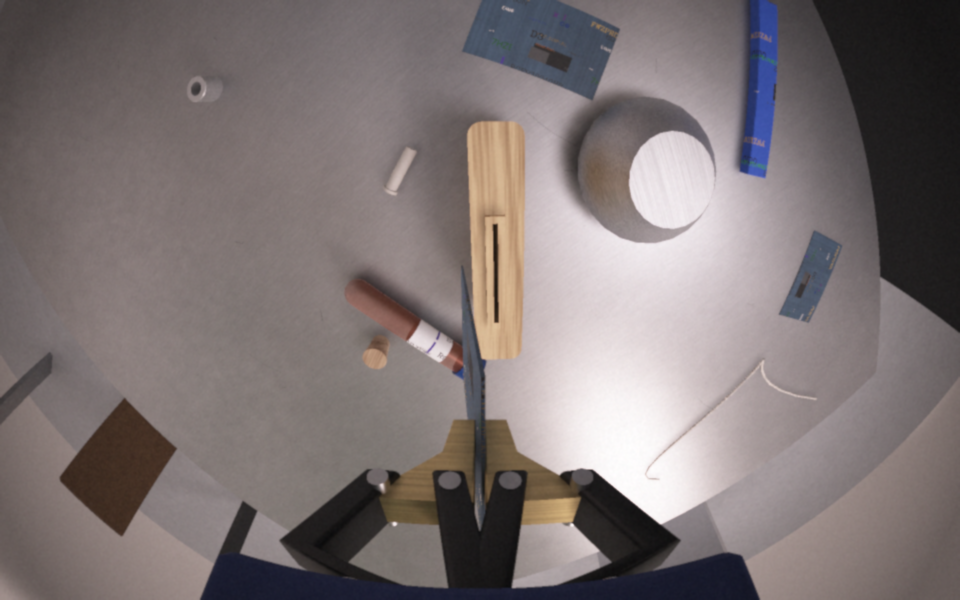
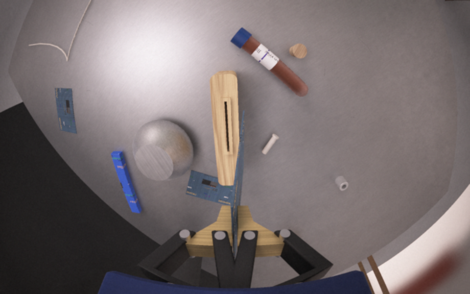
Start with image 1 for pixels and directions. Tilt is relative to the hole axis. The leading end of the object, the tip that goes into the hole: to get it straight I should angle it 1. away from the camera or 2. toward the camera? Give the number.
2
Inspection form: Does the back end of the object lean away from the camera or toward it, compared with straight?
The back end leans 8° toward the camera.
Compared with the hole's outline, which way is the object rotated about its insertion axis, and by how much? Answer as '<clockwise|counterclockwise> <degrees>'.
clockwise 2
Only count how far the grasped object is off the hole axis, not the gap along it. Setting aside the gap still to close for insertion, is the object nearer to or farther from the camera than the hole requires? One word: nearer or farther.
farther
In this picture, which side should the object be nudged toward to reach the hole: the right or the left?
It should be nudged toward the right.
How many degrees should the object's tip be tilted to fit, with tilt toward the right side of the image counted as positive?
5°
